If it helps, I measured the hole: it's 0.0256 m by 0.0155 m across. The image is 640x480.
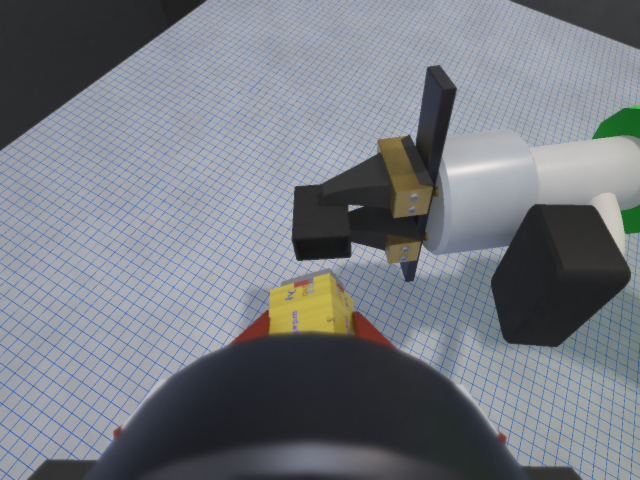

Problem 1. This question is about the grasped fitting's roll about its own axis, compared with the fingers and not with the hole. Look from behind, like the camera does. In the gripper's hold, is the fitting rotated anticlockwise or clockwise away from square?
It's rotated anticlockwise by 26.3 degrees.

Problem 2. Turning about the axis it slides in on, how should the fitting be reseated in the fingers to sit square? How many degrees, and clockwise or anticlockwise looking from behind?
26.3 degrees clockwise

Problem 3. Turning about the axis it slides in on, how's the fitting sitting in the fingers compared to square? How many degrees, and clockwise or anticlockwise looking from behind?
26.3 degrees anticlockwise

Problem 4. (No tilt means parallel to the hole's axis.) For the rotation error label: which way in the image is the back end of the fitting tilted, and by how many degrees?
Right, 2.4°

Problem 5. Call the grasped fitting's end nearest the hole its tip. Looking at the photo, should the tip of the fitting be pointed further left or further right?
It should be pointed further right.

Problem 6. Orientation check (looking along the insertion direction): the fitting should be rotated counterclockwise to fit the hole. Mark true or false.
False

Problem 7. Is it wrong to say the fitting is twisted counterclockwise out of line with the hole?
No

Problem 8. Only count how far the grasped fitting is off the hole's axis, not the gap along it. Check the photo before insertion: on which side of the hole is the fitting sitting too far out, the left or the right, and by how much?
The left, 5.2 mm

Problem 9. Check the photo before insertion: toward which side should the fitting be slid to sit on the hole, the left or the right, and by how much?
The right, 5.2 mm

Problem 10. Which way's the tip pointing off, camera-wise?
Toward the camera.

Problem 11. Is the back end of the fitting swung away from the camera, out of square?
Yes
